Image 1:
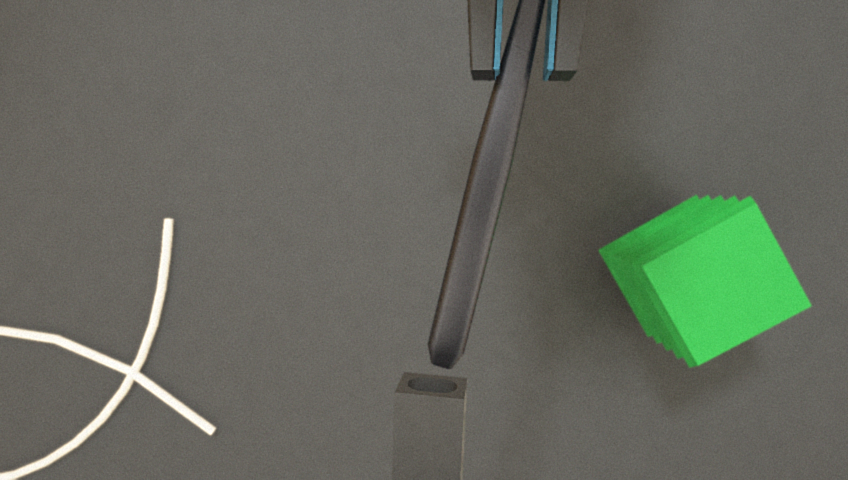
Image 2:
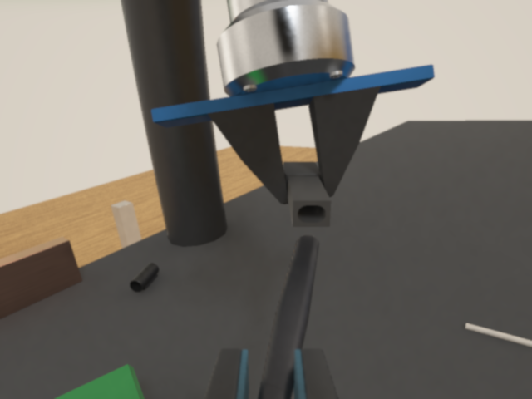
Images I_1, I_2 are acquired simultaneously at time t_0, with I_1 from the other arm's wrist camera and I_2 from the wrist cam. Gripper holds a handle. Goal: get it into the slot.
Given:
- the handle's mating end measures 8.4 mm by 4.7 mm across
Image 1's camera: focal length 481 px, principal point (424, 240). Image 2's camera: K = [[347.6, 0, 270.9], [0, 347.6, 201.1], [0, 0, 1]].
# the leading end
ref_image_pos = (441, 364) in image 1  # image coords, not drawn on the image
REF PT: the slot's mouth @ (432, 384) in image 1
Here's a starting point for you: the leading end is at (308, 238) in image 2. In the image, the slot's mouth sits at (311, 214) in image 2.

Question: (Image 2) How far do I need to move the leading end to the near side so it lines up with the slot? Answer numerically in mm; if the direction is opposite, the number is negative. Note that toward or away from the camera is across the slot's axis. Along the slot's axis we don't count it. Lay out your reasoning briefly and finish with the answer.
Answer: Image 2: leading end at (308, 238), slot at (311, 214)
Image 1: leading end at (441, 364), slot at (432, 384)
Let g be the gap along the axis, d the offset away from image 2's camera, and s the offset to the right in image 2
s ≈ -3.4 mm
In image 2 it looks 8.3 mm out along the axis: 0.36 g + 0.93 d + 0.03 s = 8.3
In image 1 it looks 4.3 mm out along the axis: 0.91 g + 0.4 d - 0.07 s = 4.3
Solving: g = 0.6 mm, d = 8.8 mm
Final answer: 8.8
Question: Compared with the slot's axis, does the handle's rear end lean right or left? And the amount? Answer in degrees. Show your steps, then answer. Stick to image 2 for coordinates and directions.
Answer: Leading end at (308, 238)
50 mm back along its center line: (289, 327)
If it were straight, that would be at (330, 326)
The difference has a component of 39.9 px left
At about 4.24 px/mm, that's 39.9 / 4.24 = 9.4 mm
Its rear end leans asin(9.4 / 50) = 11° that way, so its leading end points right
Final answer: left, 11°
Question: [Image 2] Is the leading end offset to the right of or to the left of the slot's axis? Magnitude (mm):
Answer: left, 3.4 mm
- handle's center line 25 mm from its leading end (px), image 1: (468, 257)
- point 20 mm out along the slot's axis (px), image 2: (318, 236)
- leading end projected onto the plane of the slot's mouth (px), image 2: (308, 237)
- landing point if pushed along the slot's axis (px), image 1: (441, 367)
